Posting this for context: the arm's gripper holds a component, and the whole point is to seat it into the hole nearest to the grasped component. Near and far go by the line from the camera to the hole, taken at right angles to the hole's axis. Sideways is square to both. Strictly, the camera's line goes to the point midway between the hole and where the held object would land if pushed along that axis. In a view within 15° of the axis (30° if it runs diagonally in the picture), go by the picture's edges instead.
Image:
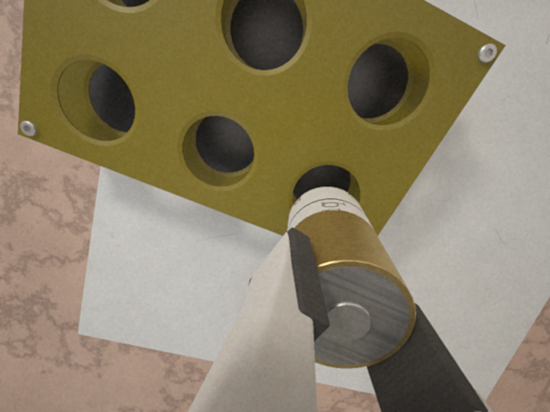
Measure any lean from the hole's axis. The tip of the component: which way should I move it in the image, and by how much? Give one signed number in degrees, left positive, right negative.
2°

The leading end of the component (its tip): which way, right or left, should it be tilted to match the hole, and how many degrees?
Left, 2°

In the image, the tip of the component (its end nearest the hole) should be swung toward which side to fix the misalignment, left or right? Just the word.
left

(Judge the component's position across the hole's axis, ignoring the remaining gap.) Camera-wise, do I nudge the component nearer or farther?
nearer

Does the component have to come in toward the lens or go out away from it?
in

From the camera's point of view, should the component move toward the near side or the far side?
Toward the near side.

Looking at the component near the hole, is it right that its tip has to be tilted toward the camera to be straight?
Yes

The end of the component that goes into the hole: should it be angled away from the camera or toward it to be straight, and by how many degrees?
Toward the camera, 5°

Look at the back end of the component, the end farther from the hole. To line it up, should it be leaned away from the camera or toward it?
Away

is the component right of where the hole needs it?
no

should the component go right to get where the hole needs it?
yes
